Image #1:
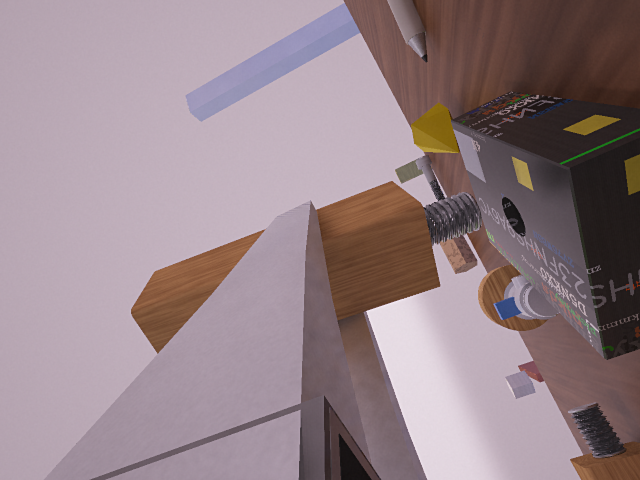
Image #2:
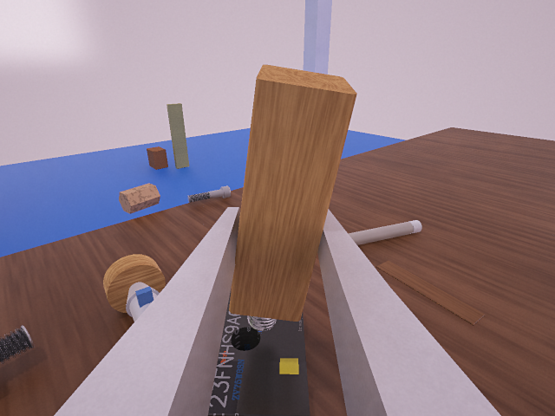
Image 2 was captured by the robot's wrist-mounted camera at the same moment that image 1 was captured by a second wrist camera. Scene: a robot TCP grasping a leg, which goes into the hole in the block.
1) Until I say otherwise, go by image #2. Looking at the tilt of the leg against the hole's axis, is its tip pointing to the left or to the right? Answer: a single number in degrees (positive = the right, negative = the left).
-7
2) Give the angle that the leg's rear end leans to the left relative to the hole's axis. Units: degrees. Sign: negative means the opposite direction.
-7
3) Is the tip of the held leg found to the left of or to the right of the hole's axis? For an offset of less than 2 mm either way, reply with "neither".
Right
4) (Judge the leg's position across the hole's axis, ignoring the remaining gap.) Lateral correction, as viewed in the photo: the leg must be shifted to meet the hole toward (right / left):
Left
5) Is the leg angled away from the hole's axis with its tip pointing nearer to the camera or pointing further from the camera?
Further
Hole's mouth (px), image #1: (513, 216)
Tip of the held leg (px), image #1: (471, 210)
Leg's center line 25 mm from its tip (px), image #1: (408, 232)
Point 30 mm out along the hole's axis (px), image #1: (437, 248)
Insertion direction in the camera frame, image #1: [0.89, -0.41, -0.19]
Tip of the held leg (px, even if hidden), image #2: (261, 319)
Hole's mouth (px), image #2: (245, 338)
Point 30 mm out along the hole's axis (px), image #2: (243, 295)
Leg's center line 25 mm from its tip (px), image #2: (267, 287)
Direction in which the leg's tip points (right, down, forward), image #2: [-0.14, 0.84, 0.53]
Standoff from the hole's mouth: 13.4 mm
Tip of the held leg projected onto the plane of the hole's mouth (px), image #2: (262, 337)
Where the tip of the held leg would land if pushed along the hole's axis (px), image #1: (506, 195)
